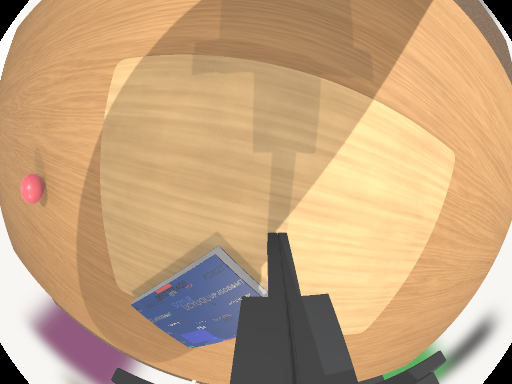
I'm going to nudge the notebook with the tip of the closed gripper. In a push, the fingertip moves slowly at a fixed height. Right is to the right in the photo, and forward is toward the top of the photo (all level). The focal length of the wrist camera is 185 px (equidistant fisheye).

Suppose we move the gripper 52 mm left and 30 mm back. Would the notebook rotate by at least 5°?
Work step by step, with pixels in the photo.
The push goes from (276, 239) to (207, 270).
In the photo, it goes mostly left.
The center of mass is at (199, 313).
The push's line passes above the center of mass.
Pushing left, above the center of mass, turns it counterclockwise.
Answer: Yes
